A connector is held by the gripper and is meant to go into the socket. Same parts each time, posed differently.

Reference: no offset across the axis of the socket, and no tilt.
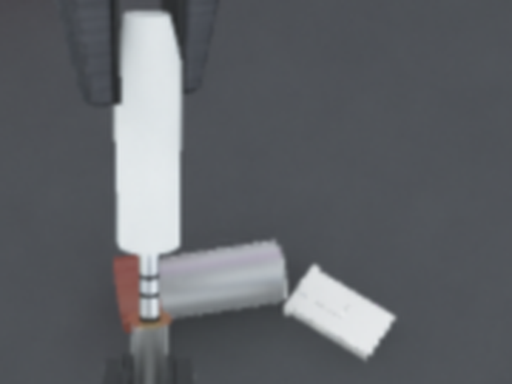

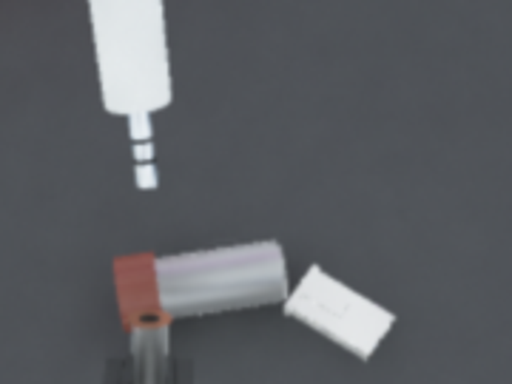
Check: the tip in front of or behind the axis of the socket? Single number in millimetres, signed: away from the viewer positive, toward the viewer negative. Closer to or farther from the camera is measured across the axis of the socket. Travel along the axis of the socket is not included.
0
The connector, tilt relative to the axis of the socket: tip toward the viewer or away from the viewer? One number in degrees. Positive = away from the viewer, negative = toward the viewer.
+4
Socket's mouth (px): (149, 318)

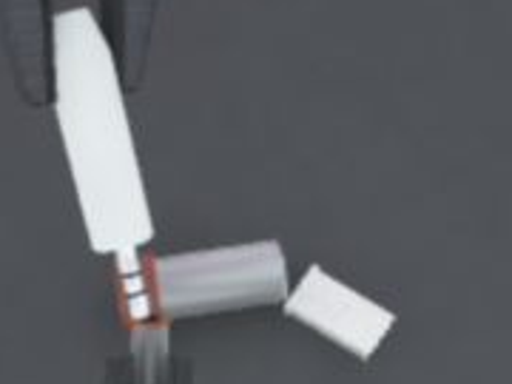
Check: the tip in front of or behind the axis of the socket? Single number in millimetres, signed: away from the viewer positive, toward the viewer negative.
-3
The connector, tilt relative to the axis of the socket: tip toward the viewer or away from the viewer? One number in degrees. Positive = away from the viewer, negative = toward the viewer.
-7
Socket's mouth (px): (149, 318)

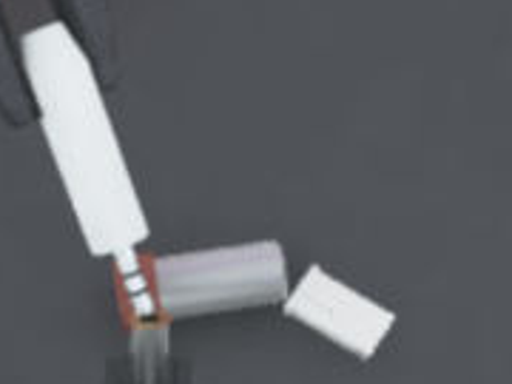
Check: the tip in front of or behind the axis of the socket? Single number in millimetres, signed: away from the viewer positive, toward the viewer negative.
+1
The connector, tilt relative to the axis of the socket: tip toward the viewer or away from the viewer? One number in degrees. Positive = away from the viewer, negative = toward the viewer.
-8
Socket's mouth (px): (149, 318)

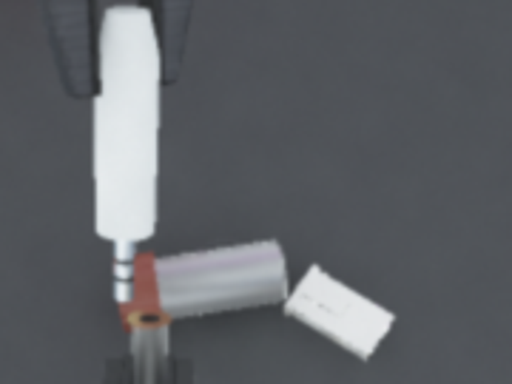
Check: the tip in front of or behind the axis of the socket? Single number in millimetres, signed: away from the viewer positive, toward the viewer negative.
+8
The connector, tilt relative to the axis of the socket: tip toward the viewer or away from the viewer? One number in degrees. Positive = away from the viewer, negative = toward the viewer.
+1
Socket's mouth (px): (149, 318)

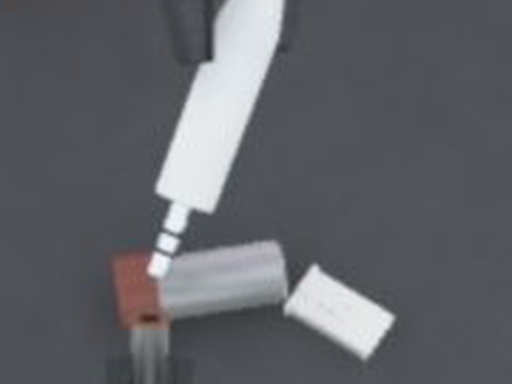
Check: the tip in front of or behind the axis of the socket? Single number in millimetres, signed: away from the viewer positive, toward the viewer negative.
0
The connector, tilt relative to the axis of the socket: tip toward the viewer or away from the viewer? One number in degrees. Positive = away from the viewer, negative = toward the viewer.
-12
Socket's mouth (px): (149, 318)

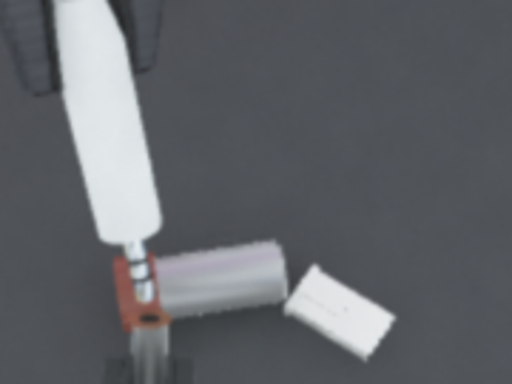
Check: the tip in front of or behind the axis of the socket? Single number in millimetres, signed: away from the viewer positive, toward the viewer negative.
-4
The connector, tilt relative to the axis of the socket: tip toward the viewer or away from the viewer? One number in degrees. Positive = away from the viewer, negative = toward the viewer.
+7
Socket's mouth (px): (149, 318)
